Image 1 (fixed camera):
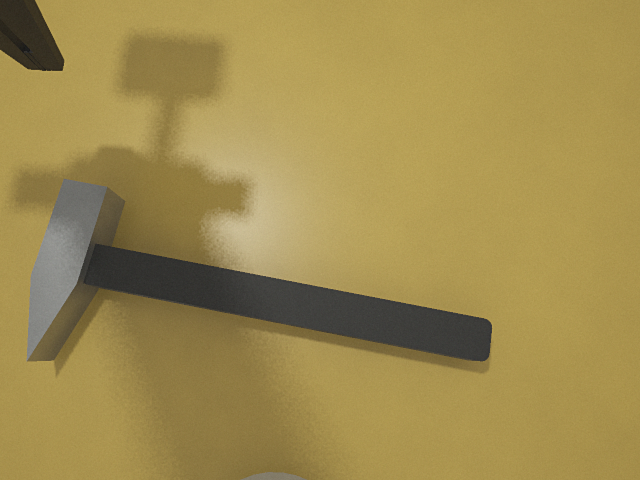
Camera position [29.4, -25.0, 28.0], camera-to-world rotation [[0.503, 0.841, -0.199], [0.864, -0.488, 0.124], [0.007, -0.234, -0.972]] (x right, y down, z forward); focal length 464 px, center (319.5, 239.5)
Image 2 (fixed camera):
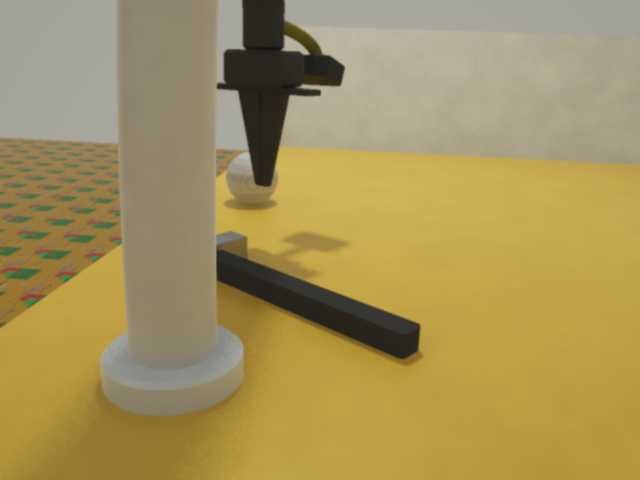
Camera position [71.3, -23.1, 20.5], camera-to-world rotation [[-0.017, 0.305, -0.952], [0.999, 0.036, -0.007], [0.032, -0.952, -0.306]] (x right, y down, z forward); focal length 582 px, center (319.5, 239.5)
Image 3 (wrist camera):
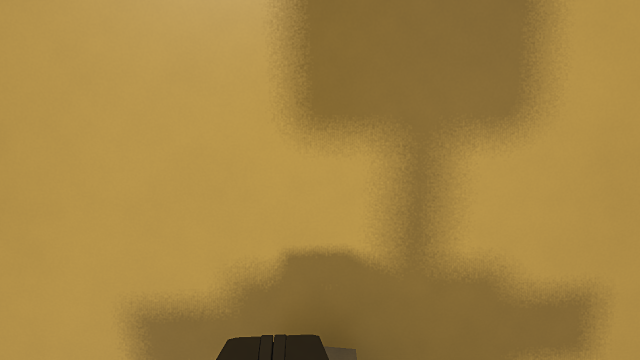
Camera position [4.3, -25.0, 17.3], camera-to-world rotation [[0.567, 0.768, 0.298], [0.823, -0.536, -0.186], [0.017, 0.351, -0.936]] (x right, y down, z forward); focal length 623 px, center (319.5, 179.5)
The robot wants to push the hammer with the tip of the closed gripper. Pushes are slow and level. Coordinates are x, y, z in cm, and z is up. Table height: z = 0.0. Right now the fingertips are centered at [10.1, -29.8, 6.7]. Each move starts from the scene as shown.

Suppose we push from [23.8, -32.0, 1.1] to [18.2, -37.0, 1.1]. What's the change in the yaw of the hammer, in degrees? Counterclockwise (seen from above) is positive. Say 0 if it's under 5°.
-31

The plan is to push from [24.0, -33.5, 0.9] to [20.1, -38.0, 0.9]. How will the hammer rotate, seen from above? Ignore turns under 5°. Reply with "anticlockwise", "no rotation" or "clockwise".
clockwise

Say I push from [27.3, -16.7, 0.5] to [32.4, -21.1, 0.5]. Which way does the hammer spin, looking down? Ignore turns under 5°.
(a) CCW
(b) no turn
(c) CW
c

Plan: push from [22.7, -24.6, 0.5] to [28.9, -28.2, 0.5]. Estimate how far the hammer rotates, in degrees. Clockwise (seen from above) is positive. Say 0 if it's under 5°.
28

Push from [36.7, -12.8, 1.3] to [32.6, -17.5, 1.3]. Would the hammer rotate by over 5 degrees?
No.

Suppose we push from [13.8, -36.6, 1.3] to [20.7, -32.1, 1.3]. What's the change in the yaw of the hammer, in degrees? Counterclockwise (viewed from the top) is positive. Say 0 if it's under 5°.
0

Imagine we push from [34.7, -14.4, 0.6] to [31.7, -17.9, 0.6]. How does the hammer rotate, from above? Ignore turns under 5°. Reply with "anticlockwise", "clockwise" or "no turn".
no turn

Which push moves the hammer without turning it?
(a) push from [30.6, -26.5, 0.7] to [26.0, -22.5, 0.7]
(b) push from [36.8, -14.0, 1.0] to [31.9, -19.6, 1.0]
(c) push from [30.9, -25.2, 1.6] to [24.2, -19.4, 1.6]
(b)
